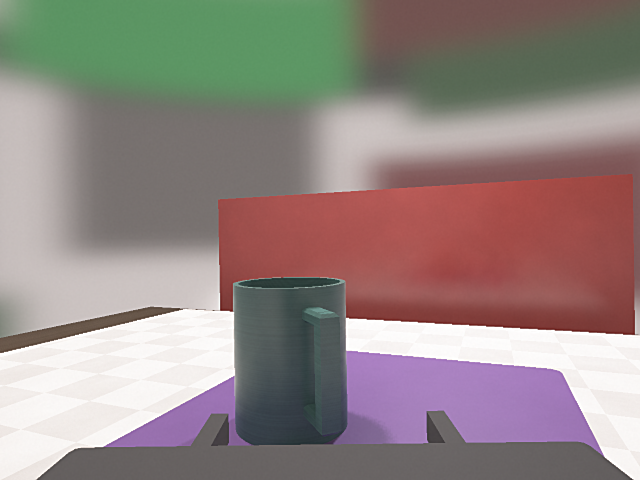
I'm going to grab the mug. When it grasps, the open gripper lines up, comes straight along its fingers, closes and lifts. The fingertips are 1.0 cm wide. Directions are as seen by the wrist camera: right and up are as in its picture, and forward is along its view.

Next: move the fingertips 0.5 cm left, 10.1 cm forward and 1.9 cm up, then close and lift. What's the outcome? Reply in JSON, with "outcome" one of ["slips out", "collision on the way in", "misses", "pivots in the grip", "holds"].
{"outcome": "holds"}

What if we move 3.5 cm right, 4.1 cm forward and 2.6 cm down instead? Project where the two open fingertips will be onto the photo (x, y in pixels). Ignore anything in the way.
(328, 443) and (481, 441)

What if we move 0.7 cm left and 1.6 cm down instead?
(208, 472) and (404, 470)

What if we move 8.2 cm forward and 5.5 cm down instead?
(261, 462) and (387, 460)
